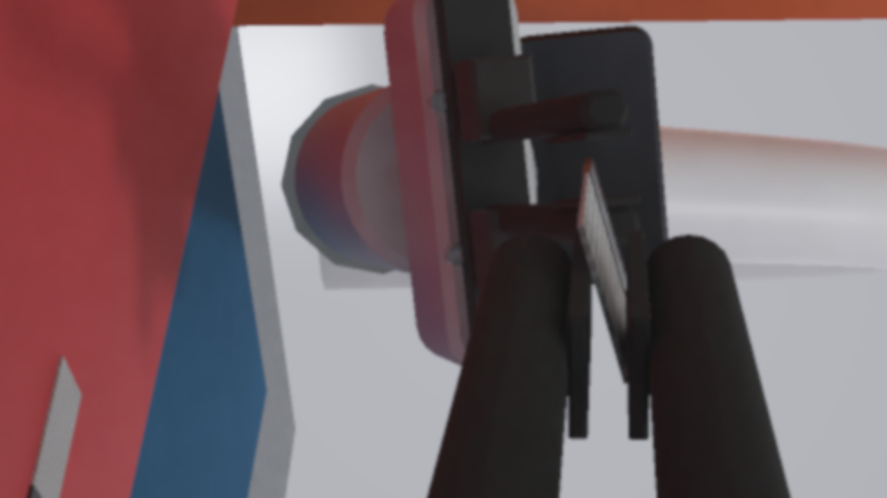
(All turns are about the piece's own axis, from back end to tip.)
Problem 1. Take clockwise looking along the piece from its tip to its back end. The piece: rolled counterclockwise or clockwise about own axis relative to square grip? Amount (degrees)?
16° clockwise
